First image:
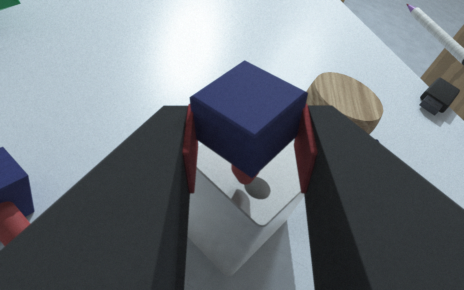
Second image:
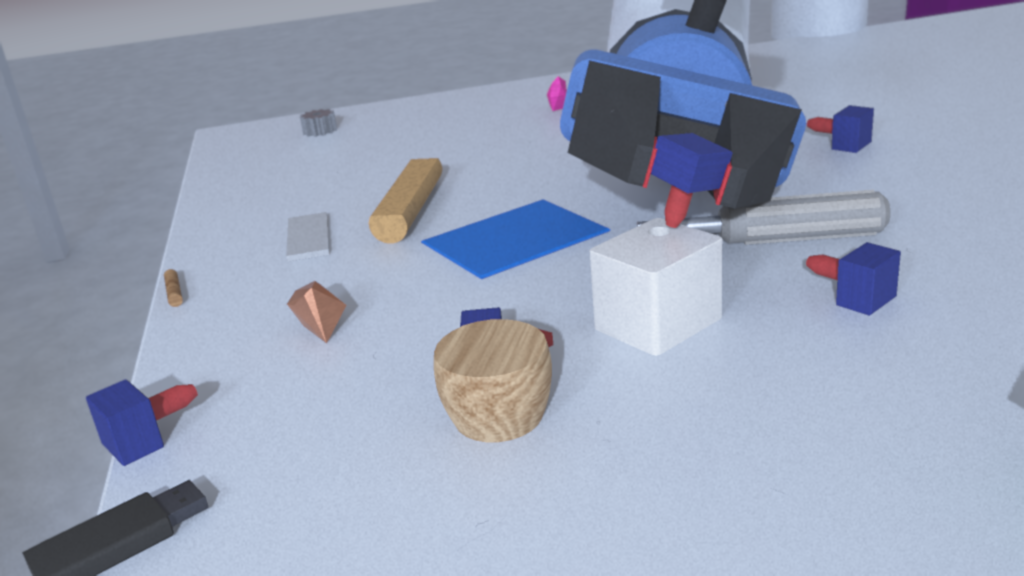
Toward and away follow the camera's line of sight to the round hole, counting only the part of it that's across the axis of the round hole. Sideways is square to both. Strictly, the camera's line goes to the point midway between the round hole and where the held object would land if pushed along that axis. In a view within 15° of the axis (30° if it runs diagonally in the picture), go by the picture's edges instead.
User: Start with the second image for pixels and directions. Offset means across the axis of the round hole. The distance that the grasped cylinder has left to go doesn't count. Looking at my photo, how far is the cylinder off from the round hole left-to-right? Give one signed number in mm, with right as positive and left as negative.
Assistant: +5 mm
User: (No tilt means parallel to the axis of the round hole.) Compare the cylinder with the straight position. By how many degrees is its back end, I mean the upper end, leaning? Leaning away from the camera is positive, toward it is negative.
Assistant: +2°
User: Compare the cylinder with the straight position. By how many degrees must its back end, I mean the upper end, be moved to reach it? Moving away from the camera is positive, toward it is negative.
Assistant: -2°
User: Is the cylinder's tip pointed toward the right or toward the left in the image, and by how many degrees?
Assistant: Toward the left, 17°
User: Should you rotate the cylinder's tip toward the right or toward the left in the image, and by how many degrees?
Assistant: Toward the right, 17°
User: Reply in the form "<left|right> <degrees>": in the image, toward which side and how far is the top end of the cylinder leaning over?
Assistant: right 17
